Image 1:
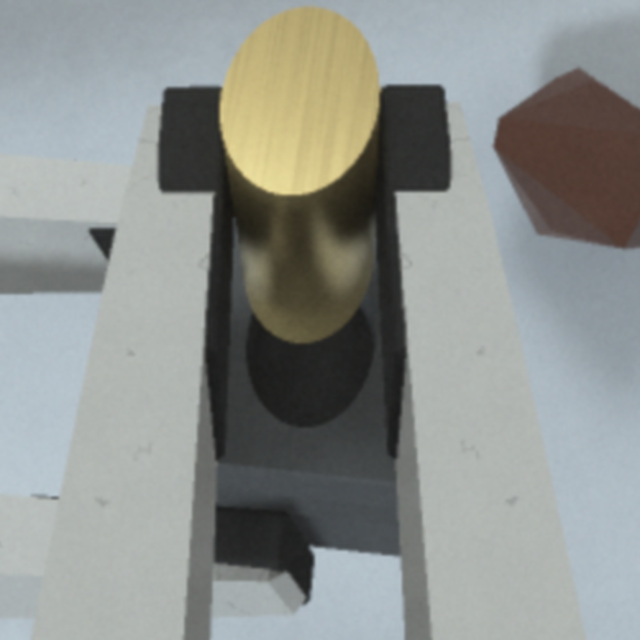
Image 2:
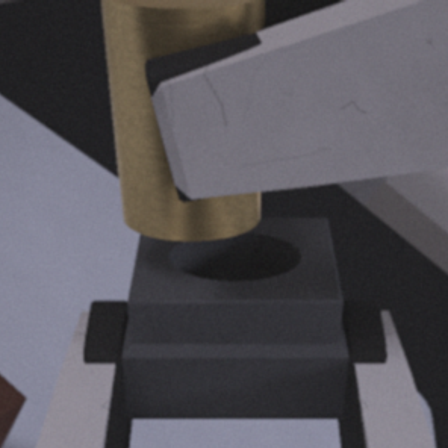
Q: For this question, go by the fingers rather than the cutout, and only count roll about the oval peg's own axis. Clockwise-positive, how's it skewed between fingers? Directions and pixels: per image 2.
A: +8°

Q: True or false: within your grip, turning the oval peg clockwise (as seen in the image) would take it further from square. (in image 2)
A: True

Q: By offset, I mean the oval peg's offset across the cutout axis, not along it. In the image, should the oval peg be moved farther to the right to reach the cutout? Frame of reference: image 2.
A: Yes
